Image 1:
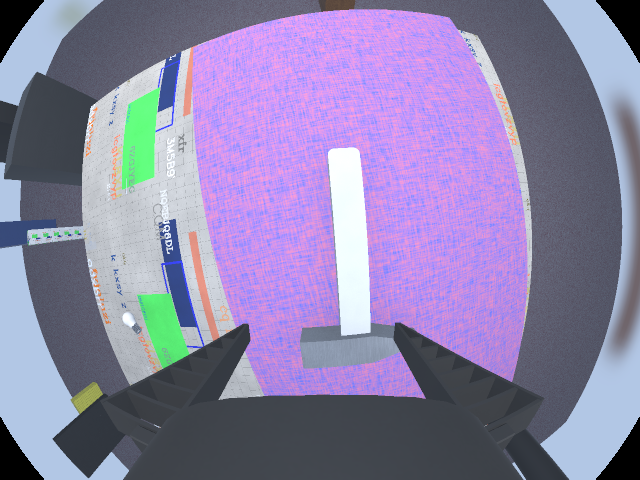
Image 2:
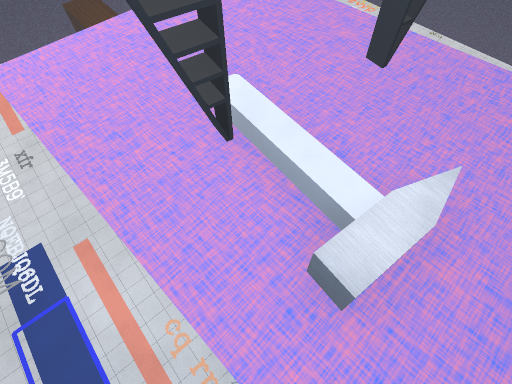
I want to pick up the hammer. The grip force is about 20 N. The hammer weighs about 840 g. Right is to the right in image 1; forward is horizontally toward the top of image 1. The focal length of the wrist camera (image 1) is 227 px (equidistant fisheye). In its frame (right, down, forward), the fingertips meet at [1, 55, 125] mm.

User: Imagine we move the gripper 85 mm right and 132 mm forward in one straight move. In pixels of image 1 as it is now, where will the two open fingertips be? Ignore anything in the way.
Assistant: [393, 109] and [501, 132]

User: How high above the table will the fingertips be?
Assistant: 102 mm

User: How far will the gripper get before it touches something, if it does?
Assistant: All the way

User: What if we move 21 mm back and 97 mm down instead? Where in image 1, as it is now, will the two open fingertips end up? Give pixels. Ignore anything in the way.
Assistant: [279, 307] and [364, 306]

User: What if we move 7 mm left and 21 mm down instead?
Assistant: [248, 317] and [375, 318]

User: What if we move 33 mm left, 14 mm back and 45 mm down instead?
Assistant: [229, 319] and [334, 322]

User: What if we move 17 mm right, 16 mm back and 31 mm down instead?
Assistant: [285, 332] and [401, 329]

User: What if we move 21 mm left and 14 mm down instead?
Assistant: [226, 320] and [356, 323]

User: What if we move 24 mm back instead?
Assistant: [254, 364] and [389, 363]

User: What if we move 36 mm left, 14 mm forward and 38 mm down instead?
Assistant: [219, 289] and [332, 291]

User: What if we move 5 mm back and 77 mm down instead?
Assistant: [274, 298] and [368, 297]
